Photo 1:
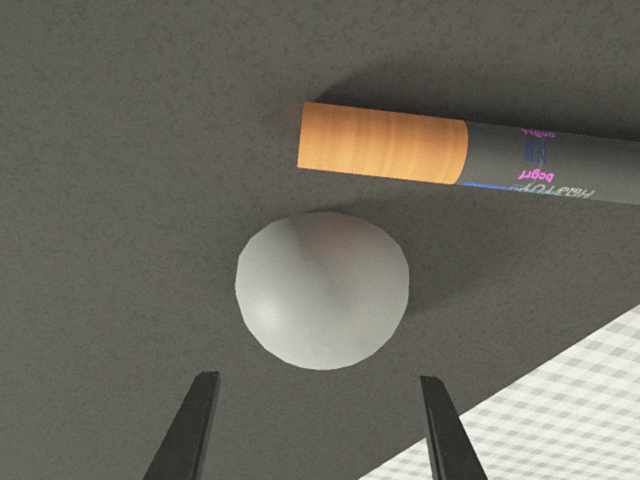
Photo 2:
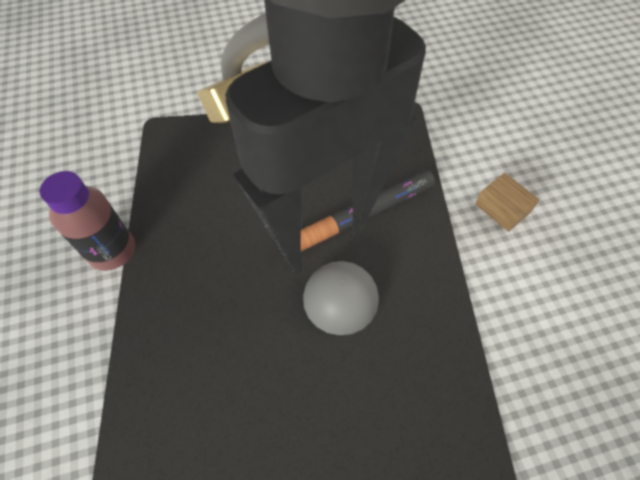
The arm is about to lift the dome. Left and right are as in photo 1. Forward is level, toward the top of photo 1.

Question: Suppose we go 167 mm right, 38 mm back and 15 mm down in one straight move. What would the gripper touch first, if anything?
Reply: Nothing
